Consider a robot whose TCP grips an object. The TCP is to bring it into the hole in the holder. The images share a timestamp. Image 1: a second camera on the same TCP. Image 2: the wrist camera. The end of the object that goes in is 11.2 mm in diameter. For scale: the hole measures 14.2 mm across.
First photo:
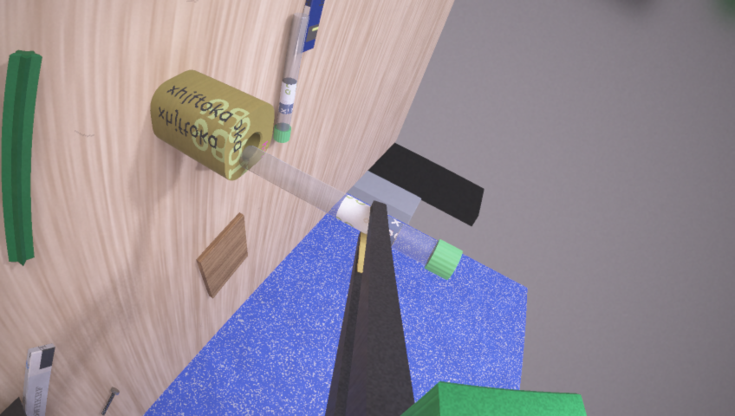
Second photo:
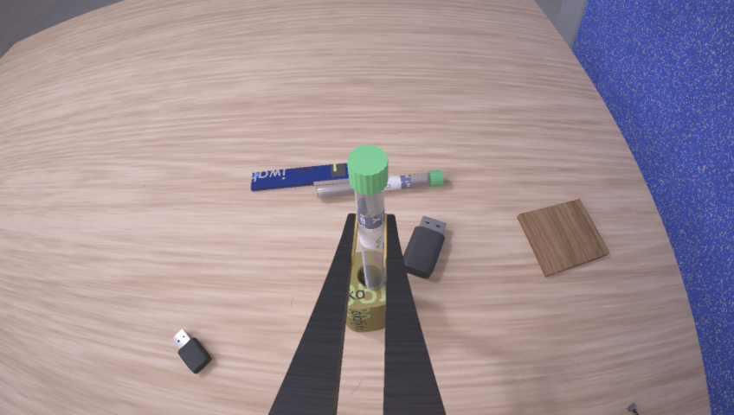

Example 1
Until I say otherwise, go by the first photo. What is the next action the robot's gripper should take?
Shift the object 5.1 mm toward the top of the picture and 2.0 mm further from the camera. Then guide it straight in.
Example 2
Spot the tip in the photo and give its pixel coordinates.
(246, 155)
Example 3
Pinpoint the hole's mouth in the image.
(252, 146)
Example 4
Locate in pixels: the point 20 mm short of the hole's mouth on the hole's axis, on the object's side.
(286, 164)
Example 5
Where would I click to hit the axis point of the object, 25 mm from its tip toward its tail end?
(289, 178)
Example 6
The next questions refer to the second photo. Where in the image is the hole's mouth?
(370, 275)
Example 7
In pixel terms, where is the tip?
(374, 282)
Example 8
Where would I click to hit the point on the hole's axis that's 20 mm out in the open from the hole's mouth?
(369, 260)
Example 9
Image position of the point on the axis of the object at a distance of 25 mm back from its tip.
(373, 264)
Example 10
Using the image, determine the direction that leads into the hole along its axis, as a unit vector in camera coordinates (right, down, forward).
[0.03, 0.57, 0.82]
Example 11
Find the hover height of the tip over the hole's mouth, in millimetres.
0.2
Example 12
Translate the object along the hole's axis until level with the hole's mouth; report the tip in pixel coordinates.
(374, 282)
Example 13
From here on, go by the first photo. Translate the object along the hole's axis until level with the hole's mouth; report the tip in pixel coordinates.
(245, 155)
